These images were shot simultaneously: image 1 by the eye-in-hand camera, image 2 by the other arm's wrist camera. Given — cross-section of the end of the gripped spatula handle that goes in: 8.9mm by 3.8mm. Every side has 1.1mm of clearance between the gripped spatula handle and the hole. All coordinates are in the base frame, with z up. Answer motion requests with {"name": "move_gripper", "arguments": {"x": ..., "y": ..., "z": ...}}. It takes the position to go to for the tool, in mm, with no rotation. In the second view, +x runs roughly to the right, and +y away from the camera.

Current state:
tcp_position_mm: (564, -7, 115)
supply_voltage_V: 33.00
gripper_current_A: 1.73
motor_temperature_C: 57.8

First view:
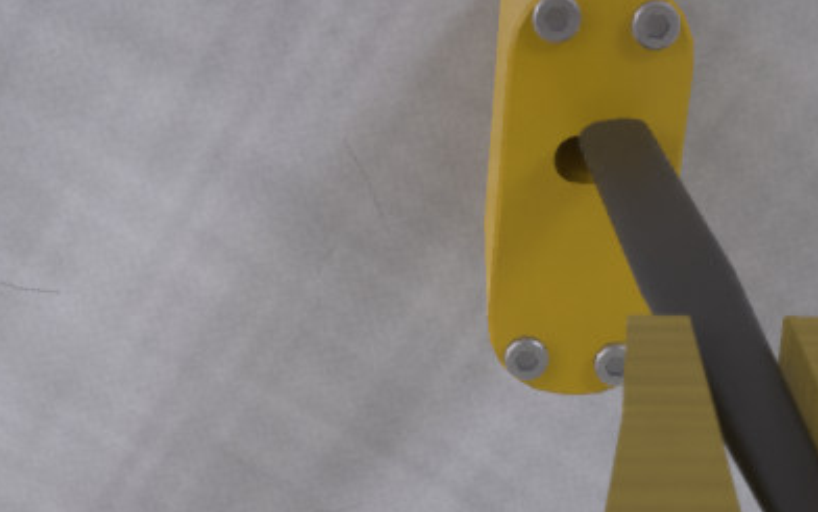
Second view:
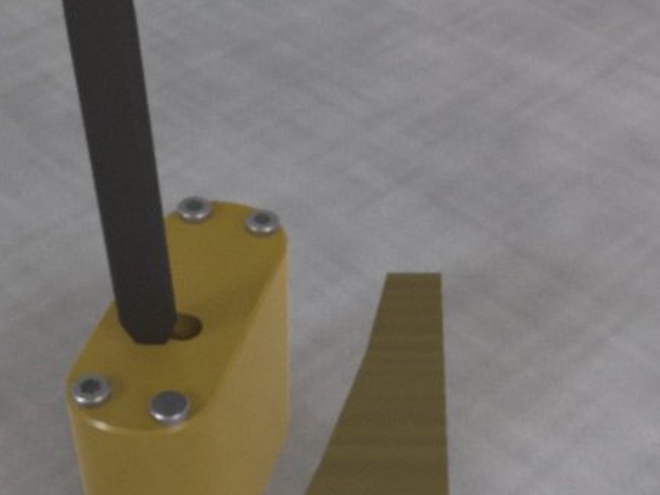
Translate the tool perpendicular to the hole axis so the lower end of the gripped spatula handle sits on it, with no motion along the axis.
{"name": "move_gripper", "arguments": {"x": 566, "y": -3, "z": 115}}
